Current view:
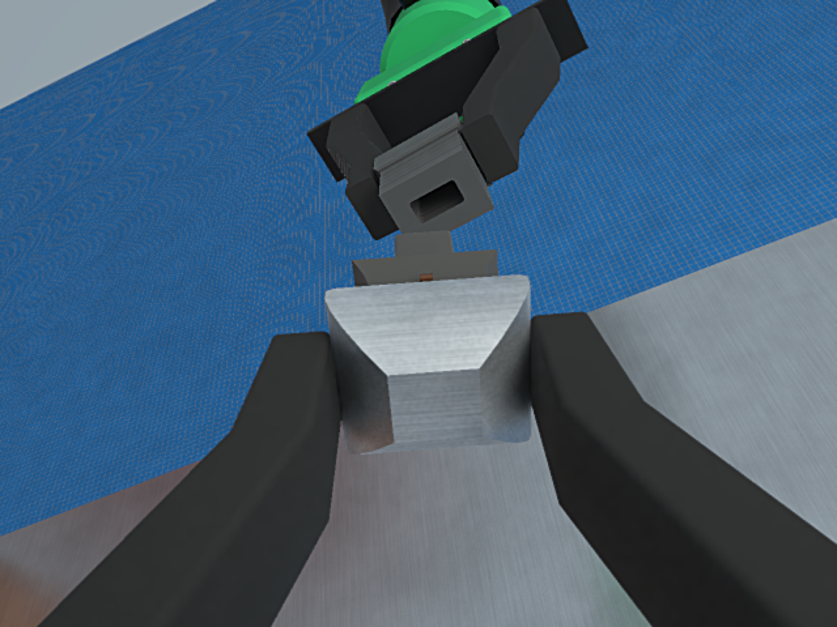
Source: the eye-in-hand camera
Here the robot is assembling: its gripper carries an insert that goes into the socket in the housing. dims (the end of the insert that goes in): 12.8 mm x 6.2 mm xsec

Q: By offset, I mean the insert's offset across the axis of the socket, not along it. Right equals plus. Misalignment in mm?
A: -4.3 mm
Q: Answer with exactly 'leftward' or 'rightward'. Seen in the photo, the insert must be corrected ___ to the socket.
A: rightward
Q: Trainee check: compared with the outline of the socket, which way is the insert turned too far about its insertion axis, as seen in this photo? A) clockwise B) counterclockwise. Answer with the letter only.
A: A
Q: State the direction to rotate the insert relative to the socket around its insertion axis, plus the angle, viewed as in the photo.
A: counterclockwise, 25°
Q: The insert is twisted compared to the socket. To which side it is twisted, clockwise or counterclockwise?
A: Clockwise
